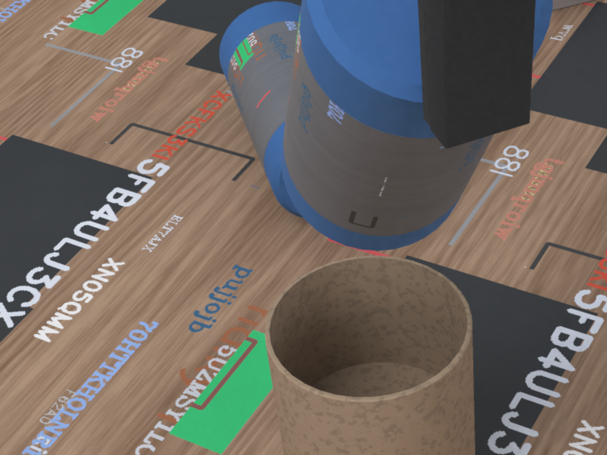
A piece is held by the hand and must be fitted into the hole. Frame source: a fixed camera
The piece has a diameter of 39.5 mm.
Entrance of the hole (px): (367, 323)
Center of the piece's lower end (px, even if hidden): (372, 165)
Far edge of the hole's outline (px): (362, 258)
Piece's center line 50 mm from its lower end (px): (403, 69)
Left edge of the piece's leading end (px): (290, 168)
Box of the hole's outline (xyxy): [270, 257, 467, 397]
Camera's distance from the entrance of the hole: 33.5 cm
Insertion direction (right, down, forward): [0.09, 0.75, 0.65]
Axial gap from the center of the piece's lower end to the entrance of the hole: 52.5 mm
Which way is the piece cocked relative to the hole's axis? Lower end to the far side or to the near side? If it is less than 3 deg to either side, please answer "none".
Far side
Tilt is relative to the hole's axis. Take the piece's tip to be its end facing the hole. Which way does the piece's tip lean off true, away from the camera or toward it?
Away
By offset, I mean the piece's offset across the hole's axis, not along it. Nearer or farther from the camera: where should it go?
farther
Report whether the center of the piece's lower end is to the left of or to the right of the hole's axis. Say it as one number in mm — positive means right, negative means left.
4.2
